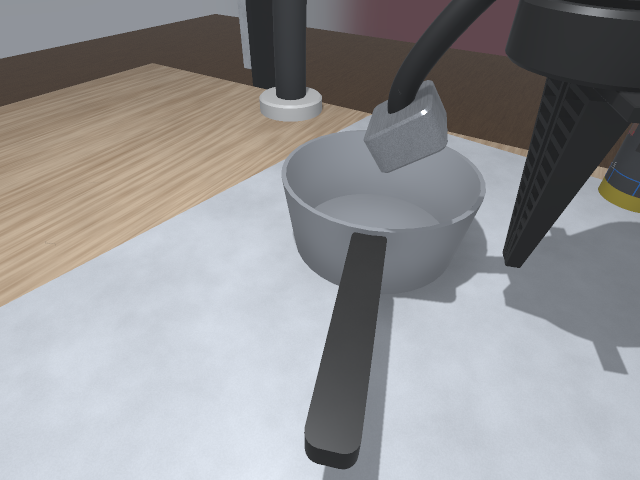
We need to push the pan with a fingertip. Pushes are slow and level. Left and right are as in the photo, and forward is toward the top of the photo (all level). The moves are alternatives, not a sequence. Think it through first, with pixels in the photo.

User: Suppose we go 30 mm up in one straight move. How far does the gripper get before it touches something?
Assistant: Path of the gripper's tip: (511, 260) to (527, 223)
Height above the table: 42 mm to 72 mm
Nothing is in the way.
Answer: All the way

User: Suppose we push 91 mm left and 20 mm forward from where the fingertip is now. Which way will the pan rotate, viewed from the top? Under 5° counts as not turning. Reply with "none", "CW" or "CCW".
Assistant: Center of mass: (374, 219)
Path: (511, 260) to (369, 238)
Looking along the push, its line passes 48 mm left of the center of mass.
Pushing on the left turns it clockwise.
Answer: CW

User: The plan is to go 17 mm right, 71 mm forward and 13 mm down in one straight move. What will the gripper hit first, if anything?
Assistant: Path of the gripper's tip: (511, 260) to (493, 213)
Height above the table: 42 mm to 29 mm
Nothing is in the way.
Answer: Nothing

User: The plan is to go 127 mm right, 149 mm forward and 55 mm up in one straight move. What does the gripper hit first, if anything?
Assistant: Path of the gripper's tip: (511, 260) to (611, 98)
Height above the table: 42 mm to 97 mm
Nothing is in the way.
Answer: Nothing

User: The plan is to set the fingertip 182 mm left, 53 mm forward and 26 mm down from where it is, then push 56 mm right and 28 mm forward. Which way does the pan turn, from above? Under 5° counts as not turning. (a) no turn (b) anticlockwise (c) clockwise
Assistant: Center of mass: (374, 219)
Path: (248, 237) to (319, 217)
Looking along the push, its line passes 32 mm left of the center of mass.
Pushing on the left turns it clockwise.
Answer: c

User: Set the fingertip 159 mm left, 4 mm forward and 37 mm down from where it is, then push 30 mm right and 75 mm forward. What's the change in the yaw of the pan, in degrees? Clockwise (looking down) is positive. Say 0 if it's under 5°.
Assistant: Center of mass: (374, 219)
Path: (272, 292) to (315, 229)
Looking along the push, its line passes 49 mm left of the center of mass.
Pushing on the left turns it clockwise.
Answer: 33

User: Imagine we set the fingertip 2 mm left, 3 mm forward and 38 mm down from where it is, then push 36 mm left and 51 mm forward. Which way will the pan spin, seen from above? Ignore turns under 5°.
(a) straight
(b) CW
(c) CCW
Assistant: Center of mass: (374, 219)
Path: (490, 296) to (425, 249)
Looking along the push, its line passes 27 mm right of the center of mass.
Pushing on the right turns it counterclockwise.
Answer: c

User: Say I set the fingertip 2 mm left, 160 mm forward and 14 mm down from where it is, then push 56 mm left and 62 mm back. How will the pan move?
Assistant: Center of mass: (374, 219)
Path: (443, 162) to (397, 195)
Looking along the push, its line passes 4 mm right of the center of mass.
That leaves almost no lever to turn it.
Answer: It slides along with almost no turn.
